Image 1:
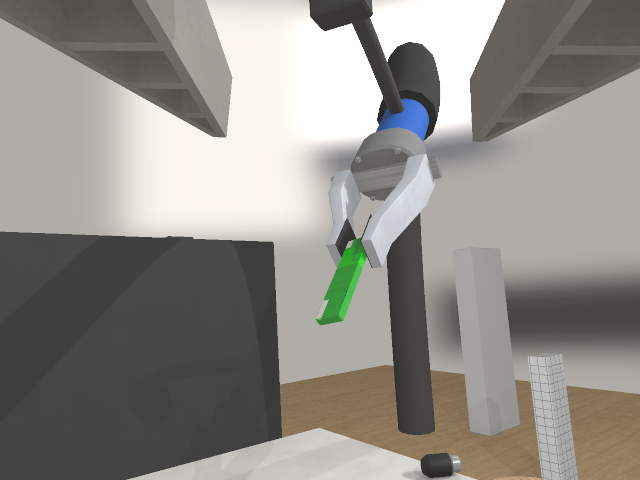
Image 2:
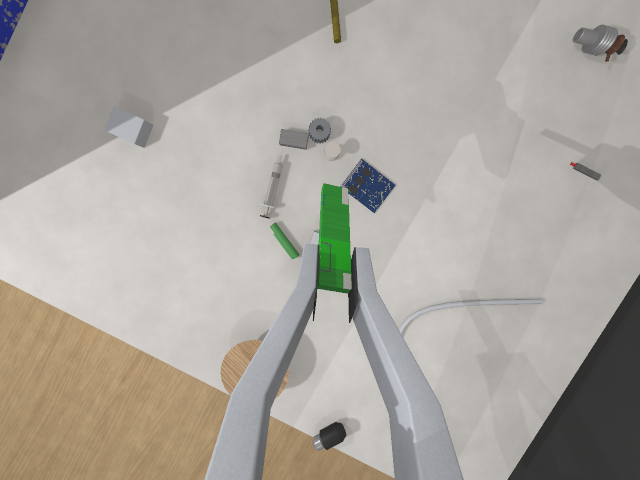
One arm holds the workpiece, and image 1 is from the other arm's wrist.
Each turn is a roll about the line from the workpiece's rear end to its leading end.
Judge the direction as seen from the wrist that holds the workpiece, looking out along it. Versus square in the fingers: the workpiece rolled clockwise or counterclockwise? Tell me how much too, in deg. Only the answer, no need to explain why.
11° clockwise
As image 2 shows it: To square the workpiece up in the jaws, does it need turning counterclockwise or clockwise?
counterclockwise
